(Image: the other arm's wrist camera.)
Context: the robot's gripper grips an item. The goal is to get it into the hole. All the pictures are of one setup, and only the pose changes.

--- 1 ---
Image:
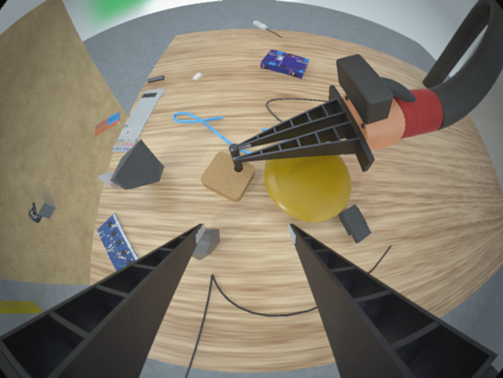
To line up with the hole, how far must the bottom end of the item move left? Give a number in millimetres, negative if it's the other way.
0.5
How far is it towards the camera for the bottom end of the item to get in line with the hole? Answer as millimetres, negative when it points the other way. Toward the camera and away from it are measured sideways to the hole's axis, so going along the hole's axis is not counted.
1.4
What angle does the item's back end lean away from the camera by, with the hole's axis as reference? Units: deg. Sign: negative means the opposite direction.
5

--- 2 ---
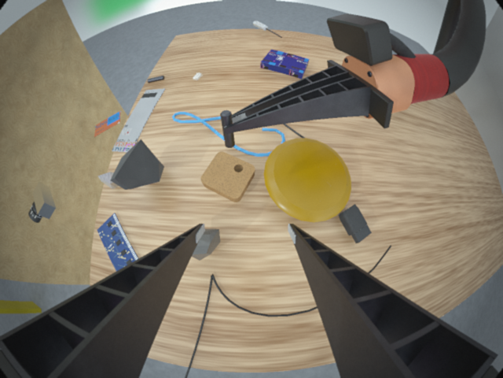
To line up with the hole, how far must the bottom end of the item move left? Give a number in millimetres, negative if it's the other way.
-5.1
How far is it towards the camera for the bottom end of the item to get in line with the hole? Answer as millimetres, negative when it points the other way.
1.4
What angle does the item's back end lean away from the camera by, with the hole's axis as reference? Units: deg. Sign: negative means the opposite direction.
16

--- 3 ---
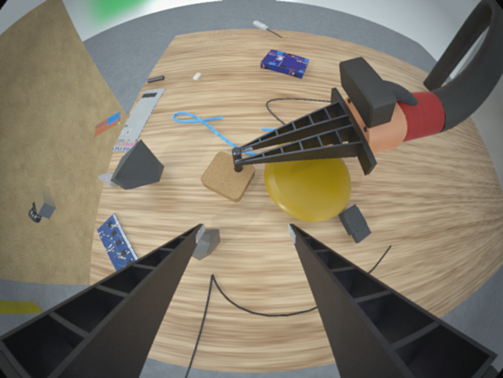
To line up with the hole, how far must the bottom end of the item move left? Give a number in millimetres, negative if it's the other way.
0.0
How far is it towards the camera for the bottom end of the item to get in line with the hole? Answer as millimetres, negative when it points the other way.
0.0
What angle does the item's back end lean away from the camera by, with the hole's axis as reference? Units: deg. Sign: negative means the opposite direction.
0

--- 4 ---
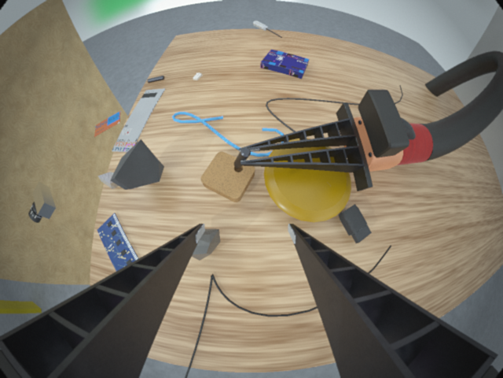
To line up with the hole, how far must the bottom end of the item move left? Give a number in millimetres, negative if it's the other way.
-0.4
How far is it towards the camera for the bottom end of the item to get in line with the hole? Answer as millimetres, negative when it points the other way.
-1.3
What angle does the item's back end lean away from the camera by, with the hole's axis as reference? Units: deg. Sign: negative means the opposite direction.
-11

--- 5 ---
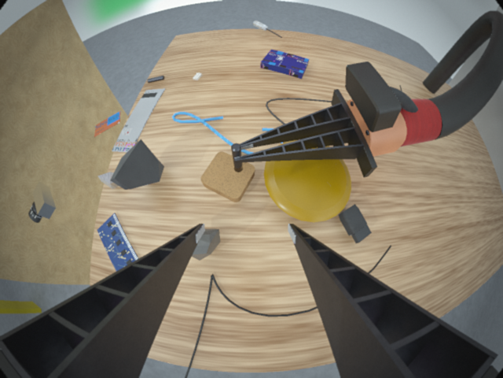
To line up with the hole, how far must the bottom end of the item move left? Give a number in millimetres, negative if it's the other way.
0.0
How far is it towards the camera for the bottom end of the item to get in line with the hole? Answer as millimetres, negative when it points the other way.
0.0
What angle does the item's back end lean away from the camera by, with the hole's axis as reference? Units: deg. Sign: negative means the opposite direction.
0

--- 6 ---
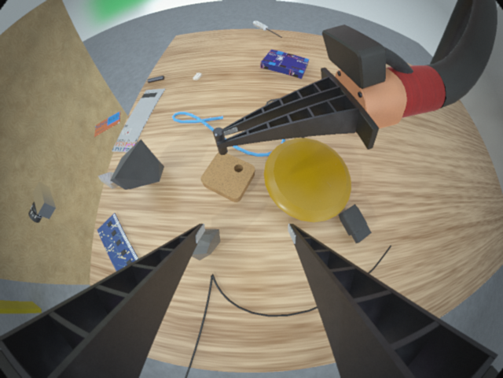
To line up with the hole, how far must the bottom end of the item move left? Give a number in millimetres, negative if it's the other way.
-12.4
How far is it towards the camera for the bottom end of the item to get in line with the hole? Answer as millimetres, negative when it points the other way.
6.8
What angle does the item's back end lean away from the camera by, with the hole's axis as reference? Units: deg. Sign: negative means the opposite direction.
-2

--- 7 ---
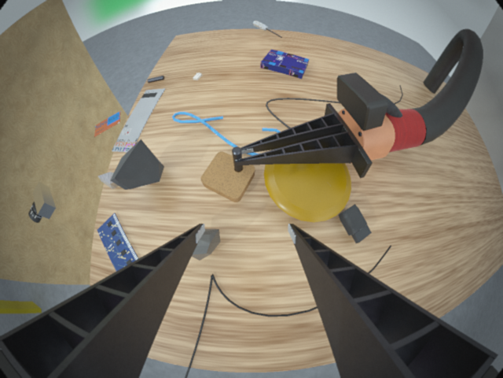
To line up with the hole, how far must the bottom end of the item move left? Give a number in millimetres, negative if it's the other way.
0.1
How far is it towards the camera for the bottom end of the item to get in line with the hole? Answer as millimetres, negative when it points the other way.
-0.2
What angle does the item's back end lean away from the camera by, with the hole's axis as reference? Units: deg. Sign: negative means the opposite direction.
0

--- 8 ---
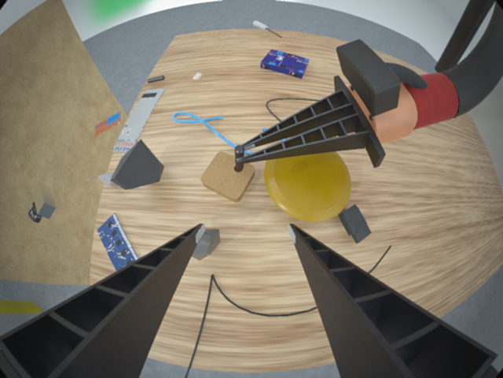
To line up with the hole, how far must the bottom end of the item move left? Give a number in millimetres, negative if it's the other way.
1.4
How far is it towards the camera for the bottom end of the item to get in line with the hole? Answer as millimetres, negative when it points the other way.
-1.0
